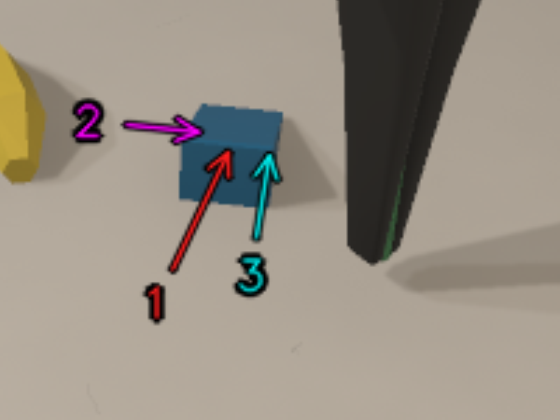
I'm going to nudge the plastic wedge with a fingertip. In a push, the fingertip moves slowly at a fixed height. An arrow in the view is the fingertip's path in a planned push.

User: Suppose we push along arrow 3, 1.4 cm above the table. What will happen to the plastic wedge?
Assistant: It slides, and turns counterclockwise by about 25° (seen from above).

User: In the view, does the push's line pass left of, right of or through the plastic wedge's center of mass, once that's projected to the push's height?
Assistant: Right of it

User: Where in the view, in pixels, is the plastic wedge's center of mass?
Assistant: (232, 149)

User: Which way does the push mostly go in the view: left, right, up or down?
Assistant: up

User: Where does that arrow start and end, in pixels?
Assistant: From (256, 237) to (269, 155)
